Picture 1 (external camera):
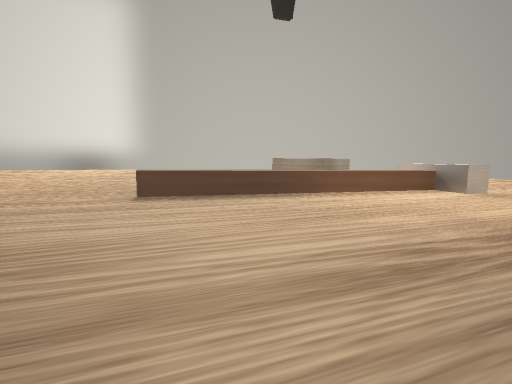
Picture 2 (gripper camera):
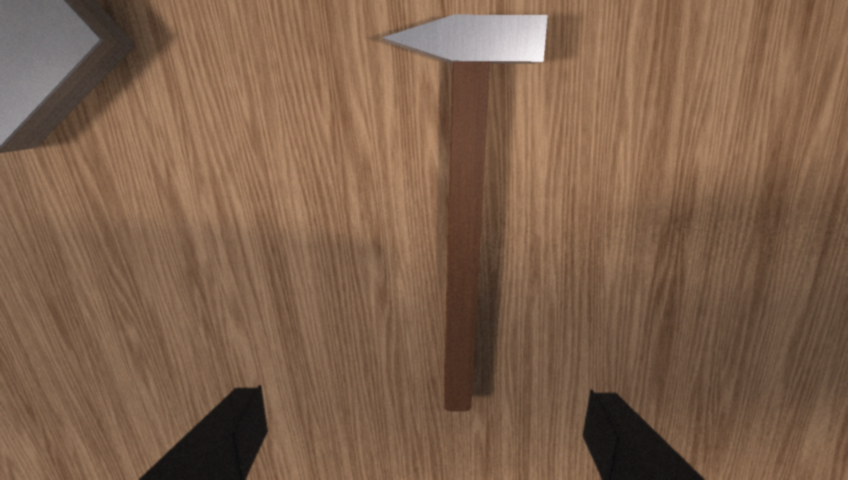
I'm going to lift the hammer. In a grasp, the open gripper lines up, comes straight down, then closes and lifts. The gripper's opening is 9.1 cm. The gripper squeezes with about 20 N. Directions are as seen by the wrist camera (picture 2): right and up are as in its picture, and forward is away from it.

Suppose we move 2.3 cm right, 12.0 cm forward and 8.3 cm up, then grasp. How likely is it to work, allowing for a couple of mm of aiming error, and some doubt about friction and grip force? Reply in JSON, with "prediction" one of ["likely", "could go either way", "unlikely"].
{"prediction": "likely"}

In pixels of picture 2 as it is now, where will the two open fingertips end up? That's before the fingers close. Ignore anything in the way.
(385, 178) and (545, 180)

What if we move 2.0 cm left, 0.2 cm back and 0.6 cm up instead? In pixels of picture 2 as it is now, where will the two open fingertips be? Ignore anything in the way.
(190, 388) and (517, 393)

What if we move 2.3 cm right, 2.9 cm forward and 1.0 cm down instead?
(362, 405) and (620, 409)

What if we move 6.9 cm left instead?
(22, 408) and (342, 413)

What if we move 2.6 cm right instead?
(358, 408) and (679, 413)

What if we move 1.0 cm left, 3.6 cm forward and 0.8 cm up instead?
(274, 348) and (521, 352)

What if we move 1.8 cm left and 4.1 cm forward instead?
(259, 365) and (497, 368)

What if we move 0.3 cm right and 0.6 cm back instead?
(267, 417) and (605, 422)
